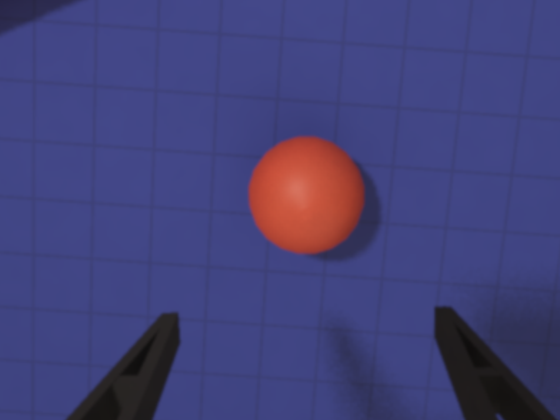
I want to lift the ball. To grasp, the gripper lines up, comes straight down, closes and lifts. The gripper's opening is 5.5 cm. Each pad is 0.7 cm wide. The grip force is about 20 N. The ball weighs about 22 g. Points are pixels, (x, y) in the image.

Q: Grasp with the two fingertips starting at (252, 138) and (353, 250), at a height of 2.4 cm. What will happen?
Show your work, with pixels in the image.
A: Way in: clear.
The fingers overlap it by 1.8 cm from their tips.
Width at the pads: 4.0 cm
Once gripped, the pads press on it about 10° from head-on.
Weight: about 22 g
Center of mass: (306, 194), 0.1 cm horizontally from the middle of where it's gripped
The pads can hold that.
Answer: It's held firmly, and lifts cleanly.
